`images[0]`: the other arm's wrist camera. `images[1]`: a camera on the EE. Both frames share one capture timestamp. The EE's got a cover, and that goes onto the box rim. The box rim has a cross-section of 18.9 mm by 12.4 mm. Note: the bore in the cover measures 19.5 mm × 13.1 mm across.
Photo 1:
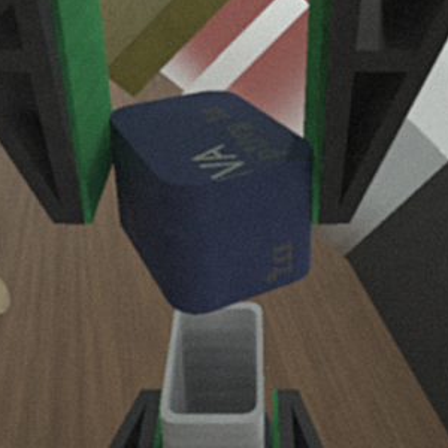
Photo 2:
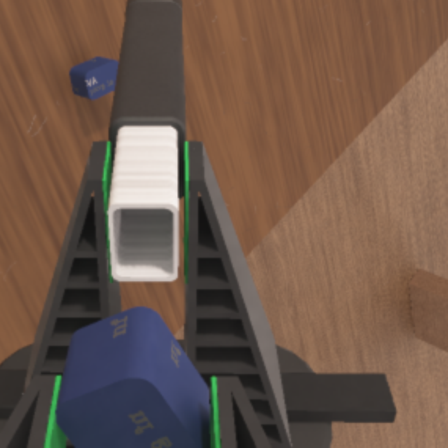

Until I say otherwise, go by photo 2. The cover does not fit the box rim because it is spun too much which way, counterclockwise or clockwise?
counterclockwise

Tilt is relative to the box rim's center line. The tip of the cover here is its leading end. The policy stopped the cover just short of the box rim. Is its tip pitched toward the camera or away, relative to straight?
Its tip is pitched away from the camera.

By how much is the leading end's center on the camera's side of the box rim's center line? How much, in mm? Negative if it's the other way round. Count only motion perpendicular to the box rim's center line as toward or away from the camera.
-4.1

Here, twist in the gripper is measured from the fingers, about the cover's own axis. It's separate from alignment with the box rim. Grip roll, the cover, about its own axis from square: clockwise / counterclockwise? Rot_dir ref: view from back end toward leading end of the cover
counterclockwise

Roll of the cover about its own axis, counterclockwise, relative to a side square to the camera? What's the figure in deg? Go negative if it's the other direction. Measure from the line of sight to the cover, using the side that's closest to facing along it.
32

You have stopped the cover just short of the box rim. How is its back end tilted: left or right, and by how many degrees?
Left, 2°
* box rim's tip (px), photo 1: (215, 356)
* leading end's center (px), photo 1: (209, 242)
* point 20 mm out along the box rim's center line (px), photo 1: (210, 235)
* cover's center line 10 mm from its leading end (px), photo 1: (205, 159)
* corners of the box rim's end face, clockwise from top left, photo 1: (176, 302), (262, 302), (263, 423), (158, 423)
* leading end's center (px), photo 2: (140, 366)
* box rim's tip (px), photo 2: (143, 243)
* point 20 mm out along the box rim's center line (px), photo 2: (139, 335)
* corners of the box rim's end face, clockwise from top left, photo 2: (107, 203), (178, 203), (177, 281), (112, 281)
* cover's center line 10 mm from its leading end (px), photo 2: (136, 422)
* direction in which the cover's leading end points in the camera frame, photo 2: [0.04, -0.37, 0.93]
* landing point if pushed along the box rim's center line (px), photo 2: (145, 260)
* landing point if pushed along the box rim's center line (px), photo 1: (215, 383)

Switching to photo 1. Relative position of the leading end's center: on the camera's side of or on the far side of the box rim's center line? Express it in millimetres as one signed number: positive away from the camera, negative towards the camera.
-4.1

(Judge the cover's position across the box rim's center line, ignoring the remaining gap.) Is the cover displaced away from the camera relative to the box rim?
No

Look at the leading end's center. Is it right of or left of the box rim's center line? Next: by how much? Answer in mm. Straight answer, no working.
left, 0.2 mm
